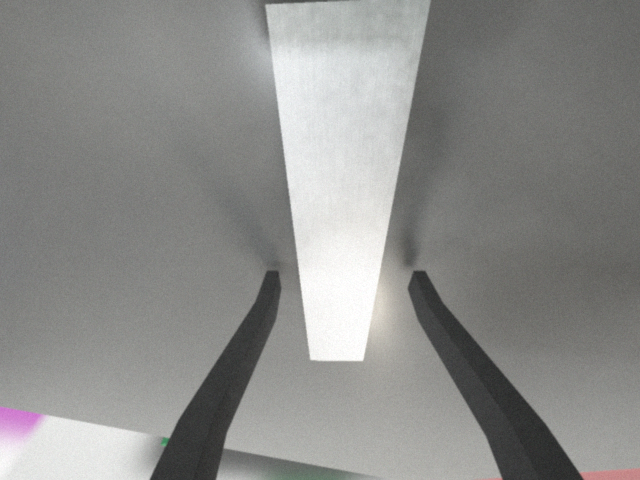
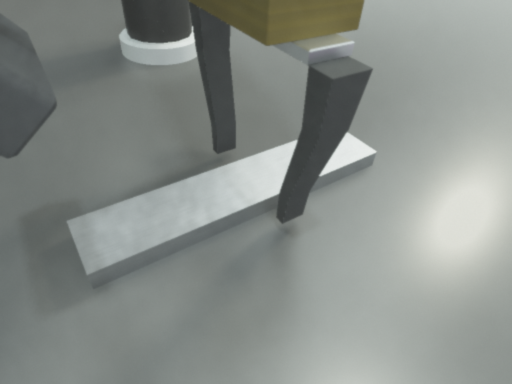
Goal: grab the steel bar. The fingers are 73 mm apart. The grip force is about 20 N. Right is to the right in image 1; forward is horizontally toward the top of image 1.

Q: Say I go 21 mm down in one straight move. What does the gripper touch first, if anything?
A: The table
